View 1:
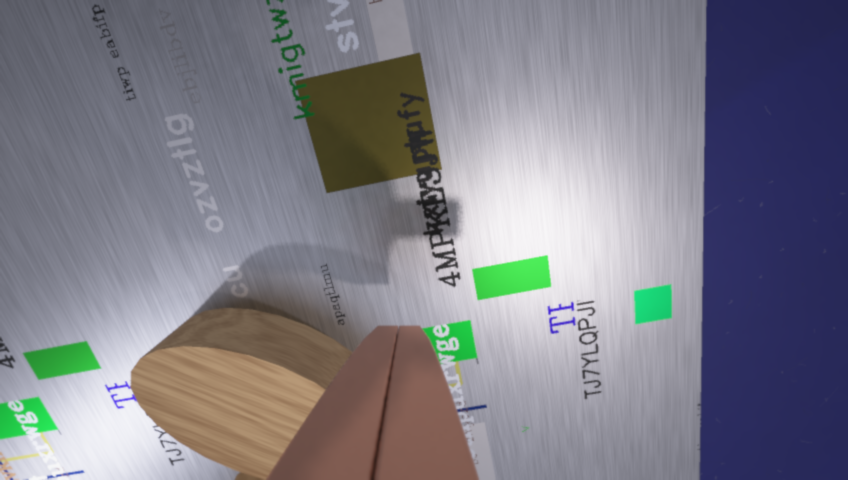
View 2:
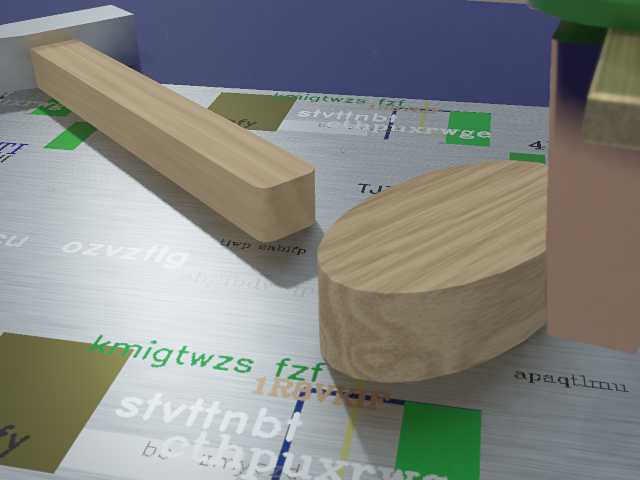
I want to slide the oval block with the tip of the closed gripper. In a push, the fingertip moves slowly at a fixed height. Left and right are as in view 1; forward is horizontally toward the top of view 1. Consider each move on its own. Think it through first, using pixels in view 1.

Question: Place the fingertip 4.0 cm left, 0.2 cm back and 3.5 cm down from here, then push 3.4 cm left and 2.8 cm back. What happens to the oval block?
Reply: Center of mass: (272, 394)
Path: (313, 305) to (245, 360)
Looking along the push, its line passes 1.9 cm right of the center of mass.
Pushing on the right turns it counterclockwise.
Answer: It slides, and turns counterclockwise by about 35° (seen from above).

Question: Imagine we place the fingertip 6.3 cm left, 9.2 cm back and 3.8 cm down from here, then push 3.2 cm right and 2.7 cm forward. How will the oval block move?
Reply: Center of mass: (272, 394)
Path: (286, 459) to (346, 416)
Looking along the push, its line passes 3.5 cm right of the center of mass.
Pushing on the right turns it counterclockwise.
Answer: It slides, and turns counterclockwise by about 35° (seen from above).
